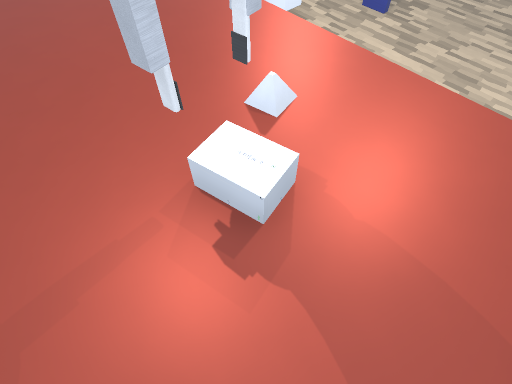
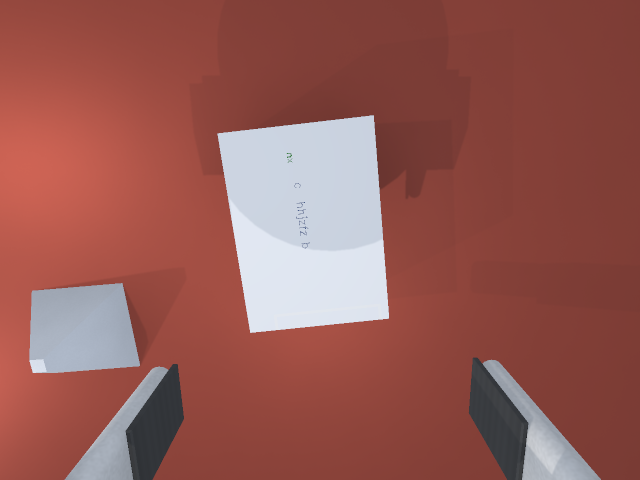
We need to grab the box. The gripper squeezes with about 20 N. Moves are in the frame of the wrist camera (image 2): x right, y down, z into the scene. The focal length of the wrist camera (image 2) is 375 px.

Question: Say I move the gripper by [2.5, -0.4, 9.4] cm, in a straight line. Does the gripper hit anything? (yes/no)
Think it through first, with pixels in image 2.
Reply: Path of the gripper's tip: [325, 388] to [371, 306]
Height above the table: 11.9 cm to 2.6 cm
After 7.8 cm, a finger hits the box at [285, 329].
Answer: yes

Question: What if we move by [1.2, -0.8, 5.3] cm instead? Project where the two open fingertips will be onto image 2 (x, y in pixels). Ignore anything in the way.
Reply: [261, 317] and [447, 313]

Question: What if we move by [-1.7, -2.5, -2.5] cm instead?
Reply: [45, 313] and [433, 304]

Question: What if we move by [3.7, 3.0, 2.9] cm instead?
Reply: [323, 447] and [545, 442]

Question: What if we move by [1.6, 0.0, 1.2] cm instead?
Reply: [250, 375] and [508, 369]

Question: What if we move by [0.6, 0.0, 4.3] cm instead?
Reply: [241, 344] and [440, 340]

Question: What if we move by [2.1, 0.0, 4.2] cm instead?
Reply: [281, 345] and [483, 341]
